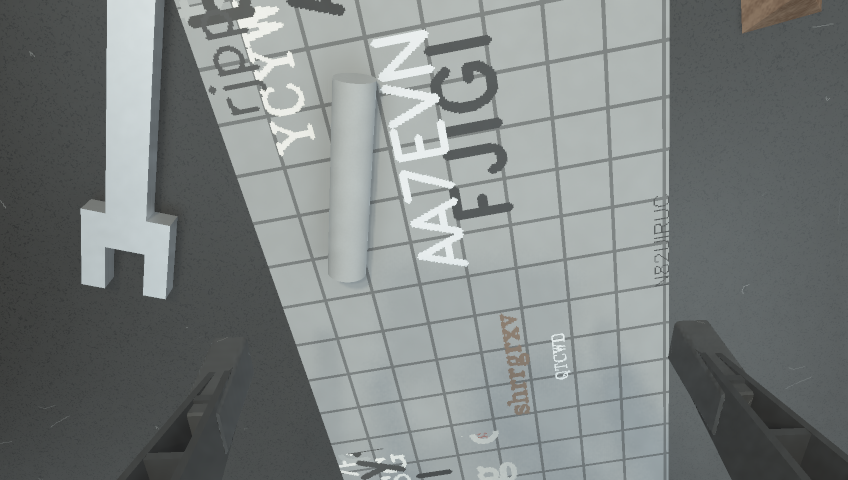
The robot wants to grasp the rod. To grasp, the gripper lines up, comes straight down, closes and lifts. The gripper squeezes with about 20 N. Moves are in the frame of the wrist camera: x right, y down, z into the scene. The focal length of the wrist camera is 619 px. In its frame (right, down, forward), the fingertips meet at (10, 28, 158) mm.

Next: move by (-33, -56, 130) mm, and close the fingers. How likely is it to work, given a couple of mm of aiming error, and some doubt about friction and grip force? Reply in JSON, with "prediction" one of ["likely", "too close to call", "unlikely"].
{"prediction": "likely"}
